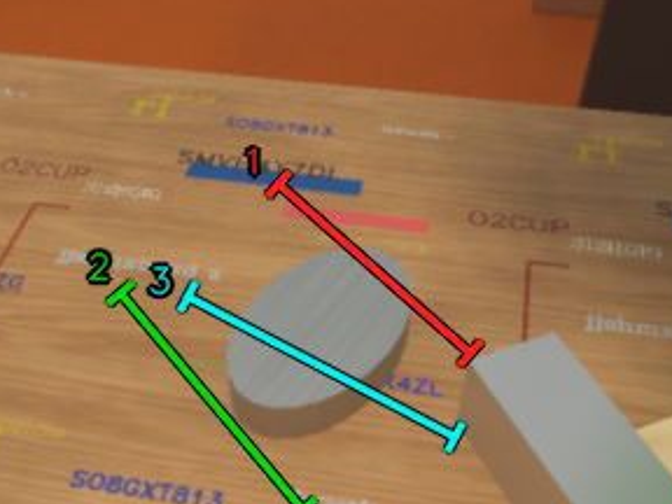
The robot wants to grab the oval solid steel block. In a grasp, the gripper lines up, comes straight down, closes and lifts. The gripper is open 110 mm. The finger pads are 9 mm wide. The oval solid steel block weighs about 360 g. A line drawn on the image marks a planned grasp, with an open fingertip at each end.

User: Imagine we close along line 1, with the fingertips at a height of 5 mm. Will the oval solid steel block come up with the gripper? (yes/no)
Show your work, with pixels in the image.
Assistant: Open fingertips: (278, 184) and (470, 353)
Way in: clear.
The fingers overlap it by 11 mm from their tips.
They only catch its edge, so the first finger pushes it aside.
Answer: no
